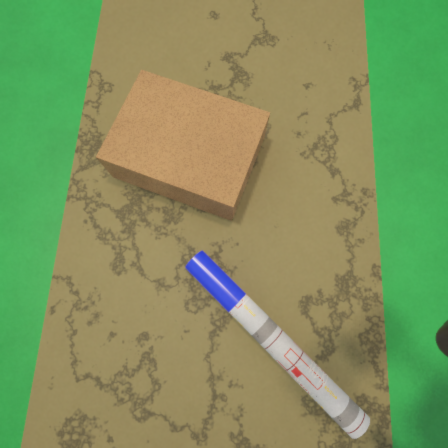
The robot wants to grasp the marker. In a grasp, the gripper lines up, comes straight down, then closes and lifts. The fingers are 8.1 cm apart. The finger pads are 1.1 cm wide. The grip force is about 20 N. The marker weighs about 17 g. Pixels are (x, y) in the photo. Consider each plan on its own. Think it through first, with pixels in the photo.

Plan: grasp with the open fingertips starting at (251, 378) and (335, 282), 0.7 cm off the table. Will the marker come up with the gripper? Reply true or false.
Way in: clear.
The fingers overlap it by 0.9 cm from their tips.
Width at the pads: 1.6 cm
Once gripped, the pads press on it head-on.
Weight: about 17 g
Center of mass: (271, 337), 0.7 cm horizontally from the middle of where it's gripped
The pads can hold that.
Answer: true

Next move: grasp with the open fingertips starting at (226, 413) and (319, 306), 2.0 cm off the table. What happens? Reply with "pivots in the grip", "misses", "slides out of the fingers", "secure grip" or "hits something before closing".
Way in: clear.
Between the pads: nothing. They close 0.4 cm short of it.
Answer: misses
